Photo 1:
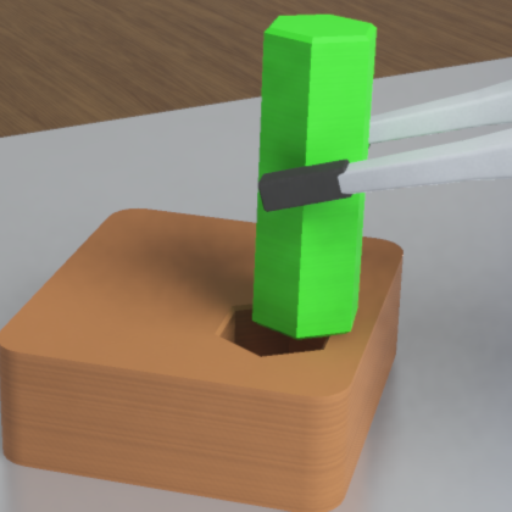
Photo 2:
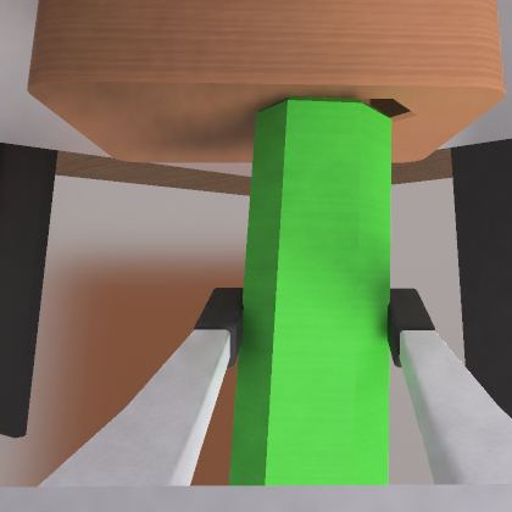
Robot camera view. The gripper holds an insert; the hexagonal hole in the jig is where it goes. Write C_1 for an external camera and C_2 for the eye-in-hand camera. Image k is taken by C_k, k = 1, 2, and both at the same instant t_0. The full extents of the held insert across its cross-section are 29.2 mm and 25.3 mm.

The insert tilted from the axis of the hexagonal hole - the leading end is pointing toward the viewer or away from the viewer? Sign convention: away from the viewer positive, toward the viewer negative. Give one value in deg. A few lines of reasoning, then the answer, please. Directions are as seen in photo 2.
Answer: If it were straight, the insert would be seen about 76° from end-on
It's seen about 76° from end-on
Its tail end leans 76 - 76 = 0°
Answer: 0

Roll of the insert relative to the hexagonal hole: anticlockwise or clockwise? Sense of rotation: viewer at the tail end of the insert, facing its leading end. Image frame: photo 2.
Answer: anticlockwise

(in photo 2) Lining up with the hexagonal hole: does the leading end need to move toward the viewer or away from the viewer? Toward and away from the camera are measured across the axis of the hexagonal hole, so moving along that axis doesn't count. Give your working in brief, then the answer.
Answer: Photo 2: leading end at (324, 111), hexagonal hole at (346, 114)
Photo 1: leading end at (305, 318), hexagonal hole at (276, 327)
Let g be the gap along the axis, d the offset away from photo 2's camera, and s the offset to the right in photo 2
s ≈ -4.8 mm
In photo 2 it looks -0.8 mm out along the axis: 0.97 g + 0.23 d = -0.8
In photo 1 it looks 7.3 mm across the axis (right is positive): -0.99 d - 0.13 s = 7.3
Solving: g = 0.8 mm, d = -6.7 mm
Answer: away

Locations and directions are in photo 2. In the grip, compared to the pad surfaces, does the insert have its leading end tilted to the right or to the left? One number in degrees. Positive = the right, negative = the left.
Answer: 2

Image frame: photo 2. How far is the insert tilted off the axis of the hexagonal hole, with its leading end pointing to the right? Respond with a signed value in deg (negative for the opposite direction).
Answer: 3

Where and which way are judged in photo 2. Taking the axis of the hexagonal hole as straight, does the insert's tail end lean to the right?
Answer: no

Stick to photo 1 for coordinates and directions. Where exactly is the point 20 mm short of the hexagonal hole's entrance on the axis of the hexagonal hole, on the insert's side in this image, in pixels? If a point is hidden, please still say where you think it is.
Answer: (279, 256)

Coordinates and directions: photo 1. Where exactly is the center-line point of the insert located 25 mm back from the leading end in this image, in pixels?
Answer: (310, 228)

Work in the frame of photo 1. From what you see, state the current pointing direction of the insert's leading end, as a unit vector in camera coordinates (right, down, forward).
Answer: [-0.05, 0.94, 0.32]

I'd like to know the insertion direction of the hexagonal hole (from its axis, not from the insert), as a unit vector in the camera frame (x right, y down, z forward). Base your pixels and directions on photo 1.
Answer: [-0.04, 0.93, 0.37]

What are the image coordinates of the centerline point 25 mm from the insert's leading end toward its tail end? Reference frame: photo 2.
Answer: (319, 229)

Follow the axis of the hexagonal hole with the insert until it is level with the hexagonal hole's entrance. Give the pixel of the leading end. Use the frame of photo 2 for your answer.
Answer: (324, 107)

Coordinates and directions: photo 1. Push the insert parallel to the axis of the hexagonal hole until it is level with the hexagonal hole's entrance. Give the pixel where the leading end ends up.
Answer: (305, 321)
